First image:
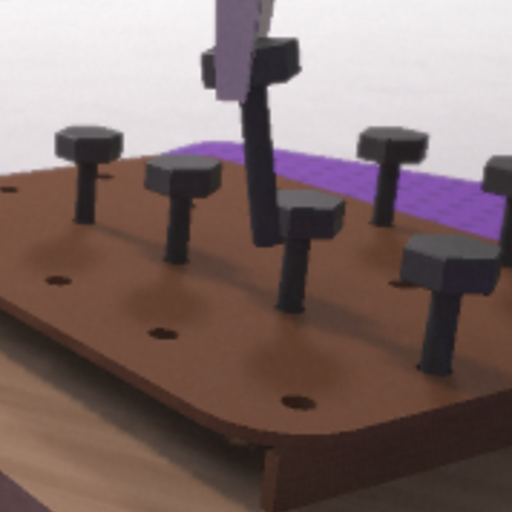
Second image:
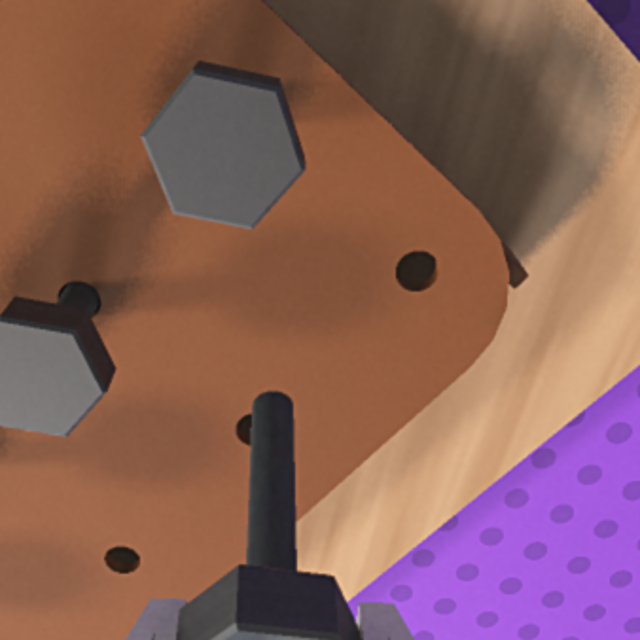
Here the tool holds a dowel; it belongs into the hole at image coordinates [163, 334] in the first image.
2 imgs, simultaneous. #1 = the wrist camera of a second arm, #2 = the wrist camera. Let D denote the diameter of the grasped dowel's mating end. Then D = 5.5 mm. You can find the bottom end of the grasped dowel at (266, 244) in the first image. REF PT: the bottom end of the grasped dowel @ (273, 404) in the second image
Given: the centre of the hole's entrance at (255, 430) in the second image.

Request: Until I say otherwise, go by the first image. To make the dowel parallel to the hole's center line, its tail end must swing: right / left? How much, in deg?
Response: 10.2° right
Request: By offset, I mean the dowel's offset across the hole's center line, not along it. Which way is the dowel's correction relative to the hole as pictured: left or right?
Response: Left
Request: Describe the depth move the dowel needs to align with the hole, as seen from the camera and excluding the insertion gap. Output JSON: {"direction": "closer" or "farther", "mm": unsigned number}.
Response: {"direction": "farther", "mm": 5.3}
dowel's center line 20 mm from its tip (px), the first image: (258, 146)
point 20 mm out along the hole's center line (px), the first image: (170, 244)
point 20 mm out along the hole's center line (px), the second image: (250, 503)
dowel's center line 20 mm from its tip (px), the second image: (271, 519)
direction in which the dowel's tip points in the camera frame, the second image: [-0.02, -0.63, 0.77]
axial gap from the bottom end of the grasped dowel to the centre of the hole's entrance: 23.3 mm
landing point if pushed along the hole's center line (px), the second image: (275, 328)
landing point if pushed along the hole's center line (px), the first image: (255, 353)
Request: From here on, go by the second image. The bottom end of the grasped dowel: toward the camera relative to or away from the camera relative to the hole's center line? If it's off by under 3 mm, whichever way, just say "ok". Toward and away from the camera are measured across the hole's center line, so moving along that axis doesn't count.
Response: toward
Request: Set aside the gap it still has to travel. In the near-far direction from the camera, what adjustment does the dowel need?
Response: Move it farther from the camera.
